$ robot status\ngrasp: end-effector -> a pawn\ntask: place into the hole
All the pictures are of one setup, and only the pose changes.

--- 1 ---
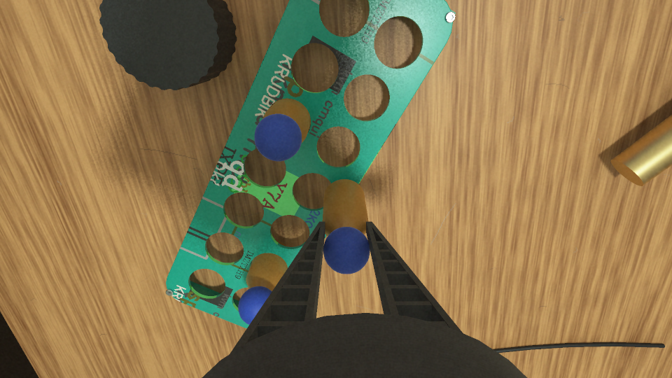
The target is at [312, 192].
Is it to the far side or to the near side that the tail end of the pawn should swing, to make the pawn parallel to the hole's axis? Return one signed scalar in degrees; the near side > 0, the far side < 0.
3.7
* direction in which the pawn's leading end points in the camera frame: [-0.01, -0.45, 0.89]
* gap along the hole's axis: 2.4 mm

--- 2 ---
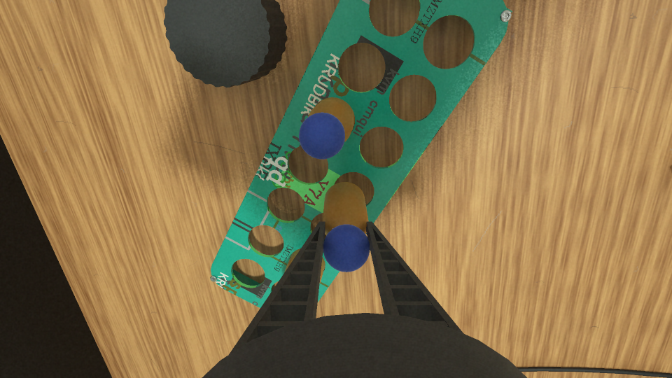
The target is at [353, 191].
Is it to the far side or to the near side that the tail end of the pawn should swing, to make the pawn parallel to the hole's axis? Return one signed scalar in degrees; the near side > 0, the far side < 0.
-1.8
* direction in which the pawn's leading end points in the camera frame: [0.00, -0.39, 0.92]
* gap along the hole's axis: 4.2 mm

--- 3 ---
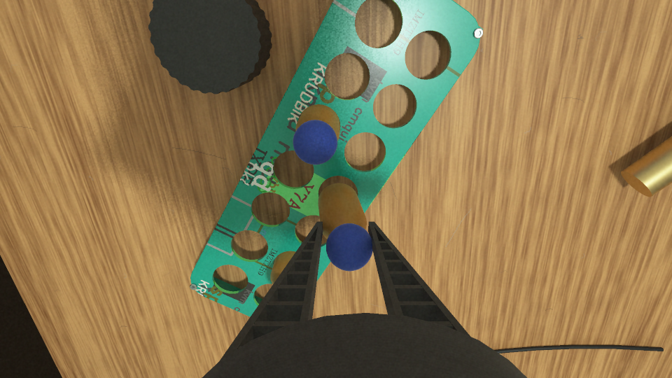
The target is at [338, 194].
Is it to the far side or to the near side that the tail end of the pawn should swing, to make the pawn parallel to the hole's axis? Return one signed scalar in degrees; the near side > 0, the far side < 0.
-1.5
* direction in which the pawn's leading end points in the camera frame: [-0.10, -0.36, 0.93]
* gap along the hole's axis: 10.5 mm

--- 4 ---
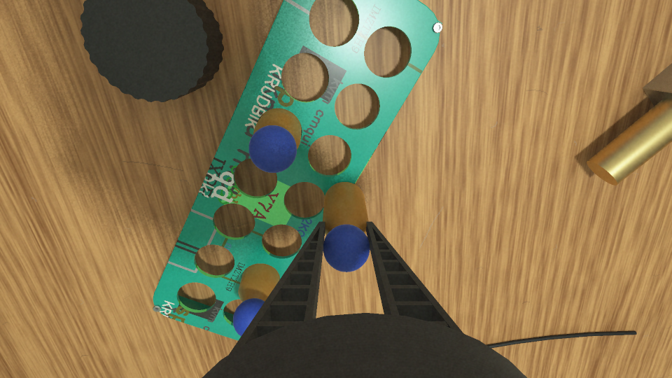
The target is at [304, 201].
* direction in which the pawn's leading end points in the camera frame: [0.00, -0.39, 0.92]
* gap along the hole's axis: 1.6 mm
